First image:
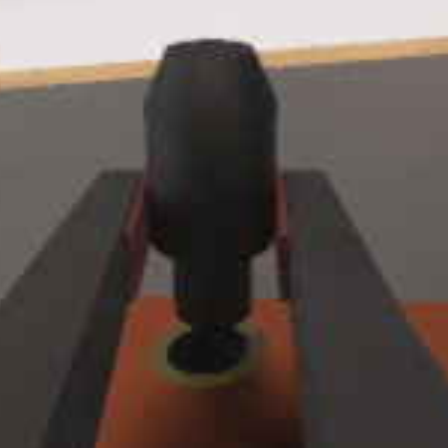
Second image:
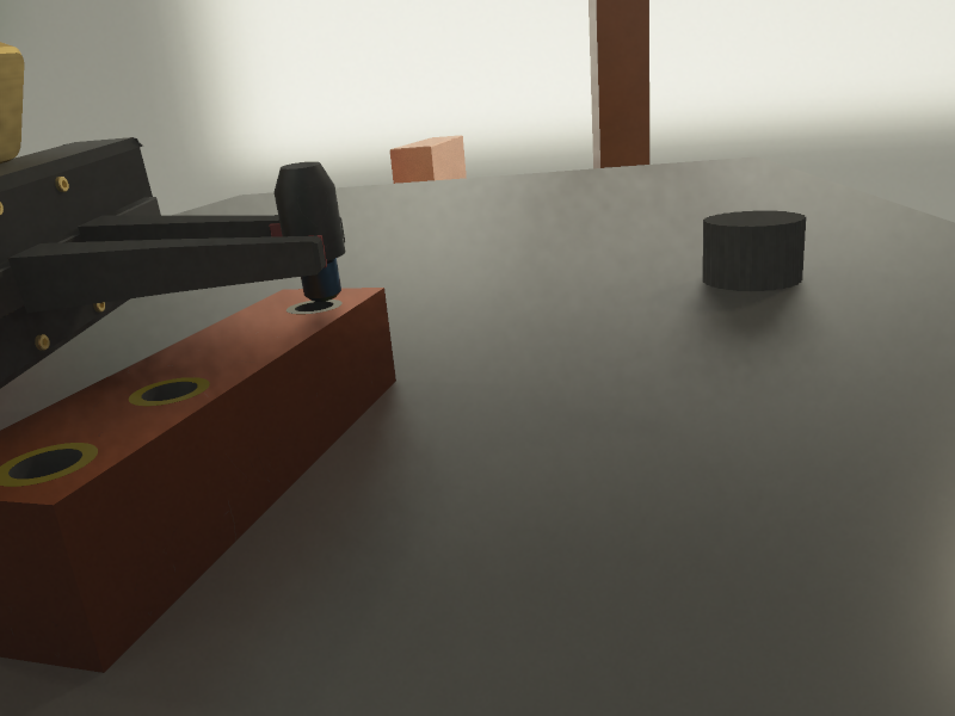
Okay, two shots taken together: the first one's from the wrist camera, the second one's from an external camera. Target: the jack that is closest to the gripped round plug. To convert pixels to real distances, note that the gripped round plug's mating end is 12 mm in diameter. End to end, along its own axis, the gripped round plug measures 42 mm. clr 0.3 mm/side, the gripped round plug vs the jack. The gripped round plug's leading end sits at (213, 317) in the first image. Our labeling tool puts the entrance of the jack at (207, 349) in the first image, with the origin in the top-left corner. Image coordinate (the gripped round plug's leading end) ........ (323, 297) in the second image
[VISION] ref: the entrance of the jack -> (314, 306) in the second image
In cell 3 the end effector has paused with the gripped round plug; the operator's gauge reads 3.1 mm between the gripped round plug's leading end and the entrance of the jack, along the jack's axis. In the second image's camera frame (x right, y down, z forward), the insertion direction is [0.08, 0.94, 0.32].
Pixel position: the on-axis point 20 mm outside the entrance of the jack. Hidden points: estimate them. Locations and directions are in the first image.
(192, 231)

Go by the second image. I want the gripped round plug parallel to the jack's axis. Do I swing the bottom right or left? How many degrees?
Left, 1.3 deg

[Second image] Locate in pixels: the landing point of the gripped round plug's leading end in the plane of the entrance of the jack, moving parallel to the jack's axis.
(325, 306)

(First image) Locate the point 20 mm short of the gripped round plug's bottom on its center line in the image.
(211, 198)

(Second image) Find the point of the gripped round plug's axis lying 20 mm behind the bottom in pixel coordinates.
(313, 236)

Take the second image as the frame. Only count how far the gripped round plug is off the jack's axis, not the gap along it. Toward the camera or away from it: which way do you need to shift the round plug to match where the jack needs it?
Away

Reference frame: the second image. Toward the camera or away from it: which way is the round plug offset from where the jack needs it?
Toward

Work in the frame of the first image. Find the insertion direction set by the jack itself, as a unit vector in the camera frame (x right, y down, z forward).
[0.09, 0.92, 0.38]

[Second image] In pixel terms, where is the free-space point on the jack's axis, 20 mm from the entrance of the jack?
(304, 245)

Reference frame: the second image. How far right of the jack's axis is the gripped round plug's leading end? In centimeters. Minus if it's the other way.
0.3

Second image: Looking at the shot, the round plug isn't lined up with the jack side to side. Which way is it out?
Right

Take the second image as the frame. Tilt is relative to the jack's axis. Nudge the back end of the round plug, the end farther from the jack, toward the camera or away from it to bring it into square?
Away from it

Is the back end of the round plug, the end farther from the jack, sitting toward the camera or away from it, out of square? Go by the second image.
Toward the camera

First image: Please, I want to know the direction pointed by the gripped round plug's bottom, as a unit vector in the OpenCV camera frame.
[0.00, 0.93, 0.38]

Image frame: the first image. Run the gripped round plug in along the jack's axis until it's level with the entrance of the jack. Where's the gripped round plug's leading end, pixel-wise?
(215, 334)

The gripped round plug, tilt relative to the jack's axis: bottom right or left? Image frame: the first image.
Left

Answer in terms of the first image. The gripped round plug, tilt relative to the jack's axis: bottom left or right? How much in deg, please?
Left, 5.2 deg
